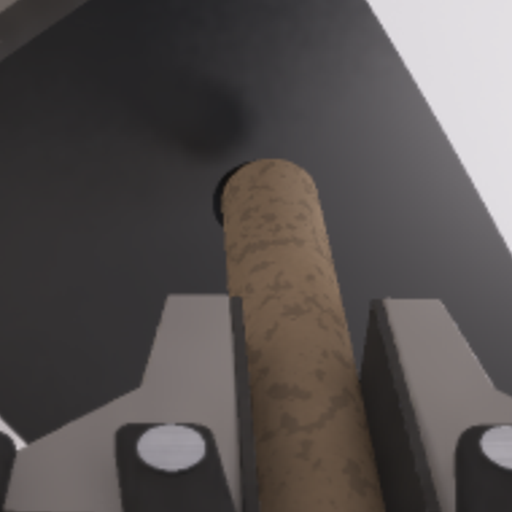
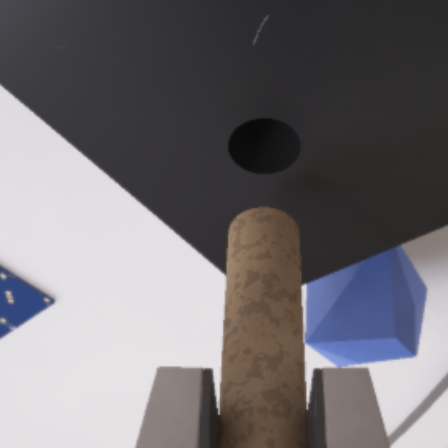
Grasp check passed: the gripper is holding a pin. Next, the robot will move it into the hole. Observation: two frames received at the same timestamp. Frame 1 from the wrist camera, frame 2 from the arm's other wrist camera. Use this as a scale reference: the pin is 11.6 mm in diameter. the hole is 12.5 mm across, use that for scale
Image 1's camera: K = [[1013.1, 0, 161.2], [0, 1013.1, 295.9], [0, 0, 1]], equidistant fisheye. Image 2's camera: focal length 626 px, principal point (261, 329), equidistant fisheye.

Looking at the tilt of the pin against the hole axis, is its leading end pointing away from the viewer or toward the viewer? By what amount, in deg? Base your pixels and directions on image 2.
3° away

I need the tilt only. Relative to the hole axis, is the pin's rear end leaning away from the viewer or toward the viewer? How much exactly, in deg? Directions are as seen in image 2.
3° toward

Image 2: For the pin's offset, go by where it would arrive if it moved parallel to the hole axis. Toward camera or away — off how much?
7.3 mm away from the camera.
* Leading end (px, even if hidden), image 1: (269, 198)
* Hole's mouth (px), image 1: (258, 202)
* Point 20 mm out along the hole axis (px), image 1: (270, 279)
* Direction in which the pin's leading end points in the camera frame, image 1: [0.01, -0.58, 0.81]
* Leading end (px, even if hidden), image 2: (263, 231)
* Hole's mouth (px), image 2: (264, 147)
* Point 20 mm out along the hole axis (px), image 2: (263, 230)
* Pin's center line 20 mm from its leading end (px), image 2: (263, 326)
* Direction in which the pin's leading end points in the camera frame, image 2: [0.01, -0.79, 0.61]
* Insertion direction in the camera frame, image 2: [0.01, -0.82, 0.57]
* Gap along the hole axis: 13.2 mm
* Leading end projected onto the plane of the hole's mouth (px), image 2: (264, 178)
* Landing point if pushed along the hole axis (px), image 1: (261, 153)

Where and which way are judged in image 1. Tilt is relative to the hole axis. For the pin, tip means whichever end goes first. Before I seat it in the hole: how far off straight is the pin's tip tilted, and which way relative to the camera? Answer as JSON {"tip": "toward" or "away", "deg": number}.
{"tip": "toward", "deg": 3}

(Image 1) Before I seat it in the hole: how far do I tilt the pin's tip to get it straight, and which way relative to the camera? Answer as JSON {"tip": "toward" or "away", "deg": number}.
{"tip": "away", "deg": 3}
